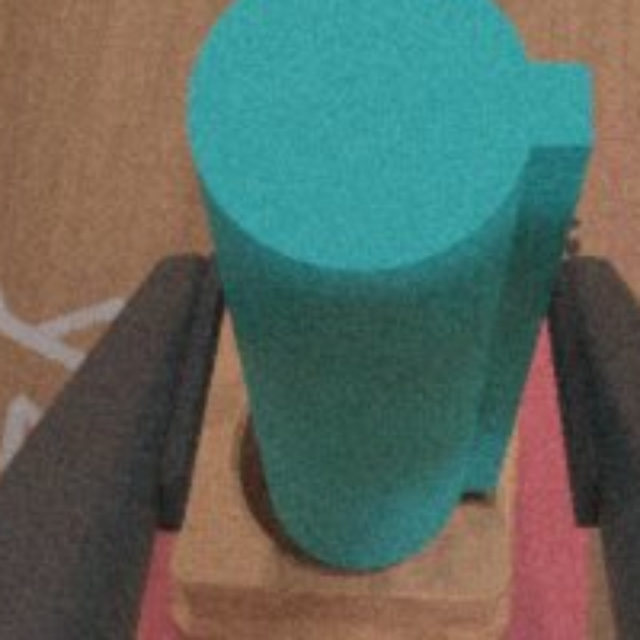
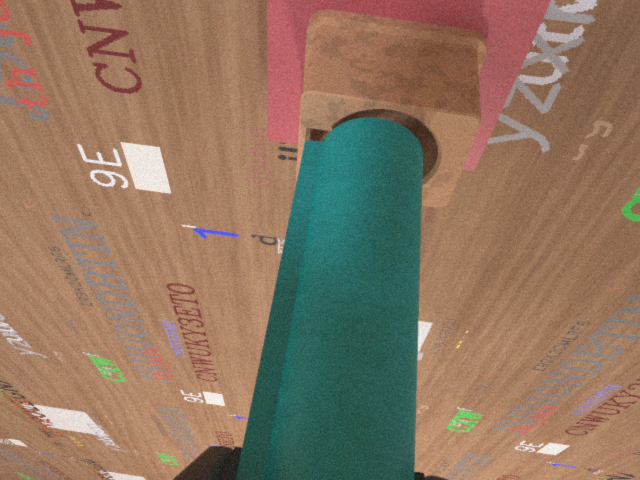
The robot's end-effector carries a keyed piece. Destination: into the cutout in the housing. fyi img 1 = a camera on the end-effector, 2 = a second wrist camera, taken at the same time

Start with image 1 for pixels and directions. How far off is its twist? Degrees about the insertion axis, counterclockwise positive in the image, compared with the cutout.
+3
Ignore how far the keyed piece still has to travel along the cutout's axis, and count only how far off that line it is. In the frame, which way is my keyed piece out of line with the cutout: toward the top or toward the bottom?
bottom
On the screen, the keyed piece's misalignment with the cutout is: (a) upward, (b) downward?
(b) downward
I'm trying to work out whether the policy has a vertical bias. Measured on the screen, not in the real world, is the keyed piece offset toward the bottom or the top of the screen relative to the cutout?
Bottom
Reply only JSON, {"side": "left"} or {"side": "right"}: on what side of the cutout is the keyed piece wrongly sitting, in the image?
{"side": "right"}
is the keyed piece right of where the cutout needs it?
yes
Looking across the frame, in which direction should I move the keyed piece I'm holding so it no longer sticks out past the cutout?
To the left.
